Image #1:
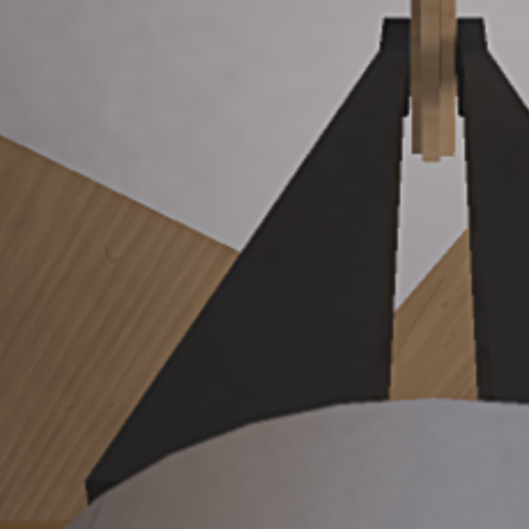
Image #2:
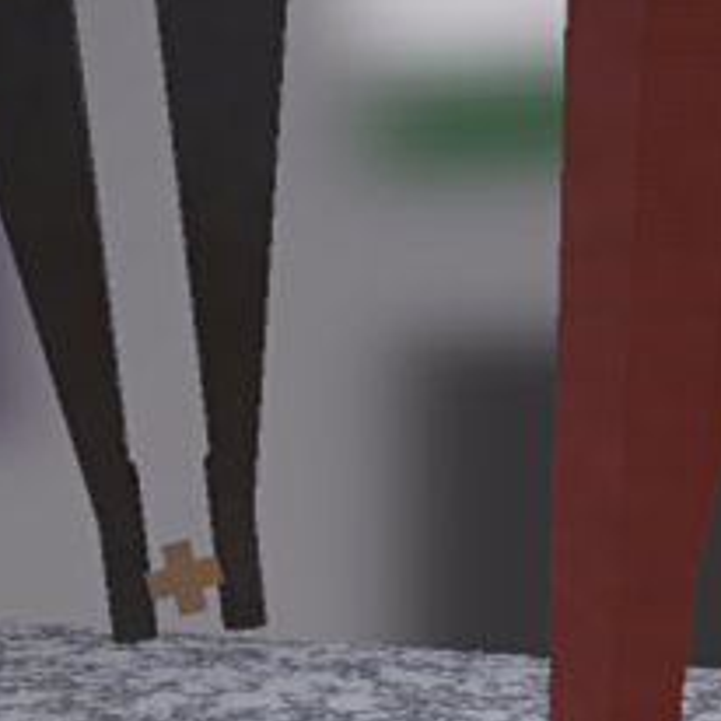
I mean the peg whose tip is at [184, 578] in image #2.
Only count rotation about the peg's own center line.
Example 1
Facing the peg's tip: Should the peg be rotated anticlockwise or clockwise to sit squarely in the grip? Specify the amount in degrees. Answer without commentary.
clockwise, 8.4°
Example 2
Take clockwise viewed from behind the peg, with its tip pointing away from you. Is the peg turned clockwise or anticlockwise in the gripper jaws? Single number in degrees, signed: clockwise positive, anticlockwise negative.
8.4
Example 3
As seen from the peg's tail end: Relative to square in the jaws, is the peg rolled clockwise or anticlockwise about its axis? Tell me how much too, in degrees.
clockwise, 8.4°
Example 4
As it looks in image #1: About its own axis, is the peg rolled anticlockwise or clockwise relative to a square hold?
clockwise
